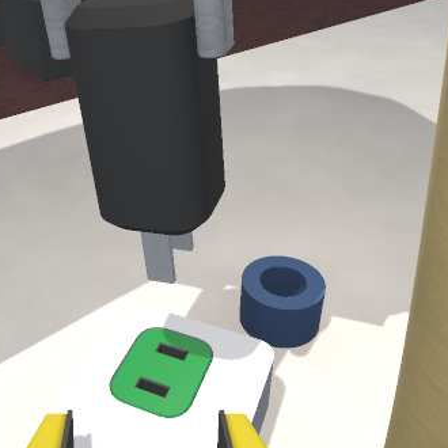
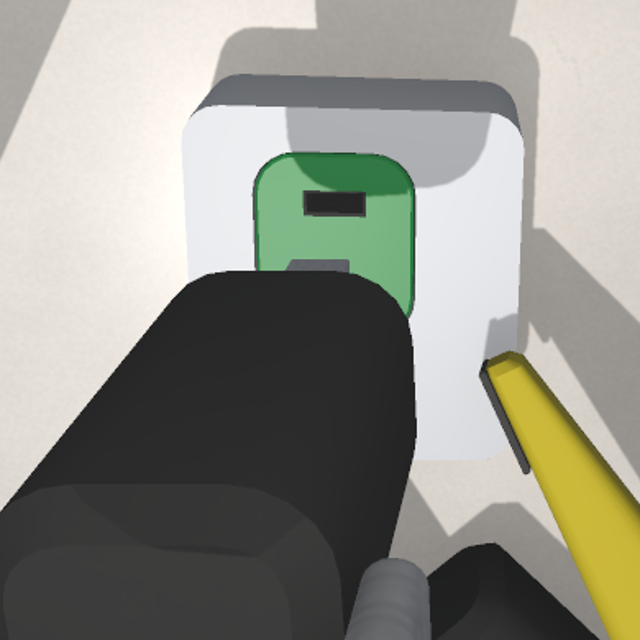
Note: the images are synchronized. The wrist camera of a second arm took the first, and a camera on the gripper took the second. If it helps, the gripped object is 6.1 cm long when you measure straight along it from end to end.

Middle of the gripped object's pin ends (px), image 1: (171, 264)
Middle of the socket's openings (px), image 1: (162, 368)
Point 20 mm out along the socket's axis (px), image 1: (160, 311)
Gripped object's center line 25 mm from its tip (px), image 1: (159, 169)
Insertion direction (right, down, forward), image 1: [0.05, 0.85, 0.52]
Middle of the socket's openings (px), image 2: (335, 247)
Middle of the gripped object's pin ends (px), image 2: (325, 317)
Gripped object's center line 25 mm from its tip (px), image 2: (275, 420)
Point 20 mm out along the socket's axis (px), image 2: (321, 303)
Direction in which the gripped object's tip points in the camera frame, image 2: [0.00, -0.33, 0.95]
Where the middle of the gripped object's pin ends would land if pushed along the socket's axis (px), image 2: (346, 224)
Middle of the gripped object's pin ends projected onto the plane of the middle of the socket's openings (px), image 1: (173, 360)

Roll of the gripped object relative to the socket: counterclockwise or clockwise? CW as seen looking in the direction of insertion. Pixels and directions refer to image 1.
Counterclockwise

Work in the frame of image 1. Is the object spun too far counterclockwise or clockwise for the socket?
Counterclockwise

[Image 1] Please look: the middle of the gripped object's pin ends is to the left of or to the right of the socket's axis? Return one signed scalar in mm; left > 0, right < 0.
-2.9

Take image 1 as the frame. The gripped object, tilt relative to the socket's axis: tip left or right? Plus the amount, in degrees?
Right, 5°

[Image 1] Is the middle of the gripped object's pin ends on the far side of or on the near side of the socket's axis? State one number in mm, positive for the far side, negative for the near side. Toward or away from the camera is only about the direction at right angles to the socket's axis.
2.5

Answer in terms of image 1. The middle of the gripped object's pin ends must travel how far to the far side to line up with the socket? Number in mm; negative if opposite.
-2.5

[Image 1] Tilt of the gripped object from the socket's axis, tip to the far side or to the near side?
Near side

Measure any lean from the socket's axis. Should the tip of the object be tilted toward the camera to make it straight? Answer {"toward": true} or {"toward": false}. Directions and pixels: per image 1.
{"toward": false}

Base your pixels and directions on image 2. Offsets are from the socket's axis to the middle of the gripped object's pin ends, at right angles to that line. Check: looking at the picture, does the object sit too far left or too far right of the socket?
Too far right

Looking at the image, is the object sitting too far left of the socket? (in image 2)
No
